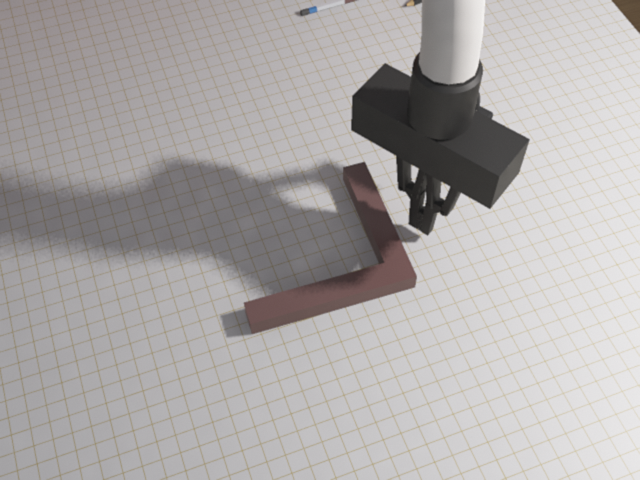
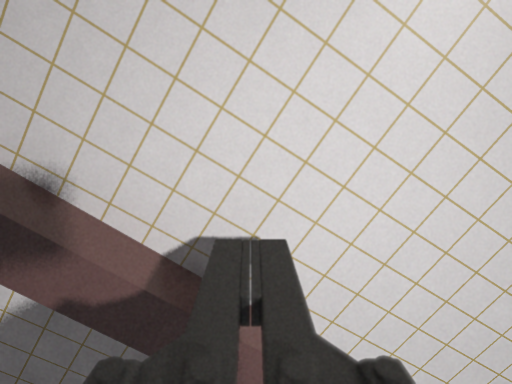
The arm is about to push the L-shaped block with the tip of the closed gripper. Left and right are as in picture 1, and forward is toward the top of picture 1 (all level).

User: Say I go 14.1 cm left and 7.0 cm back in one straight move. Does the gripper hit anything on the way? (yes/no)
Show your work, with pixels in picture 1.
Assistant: Path of the gripper's tip: [420, 226] to [269, 291]
Height above the table: 1.2 cm to 1.2 cm
After 1.6 cm, a finger hits the L-shaped block at [393, 225].
Answer: yes
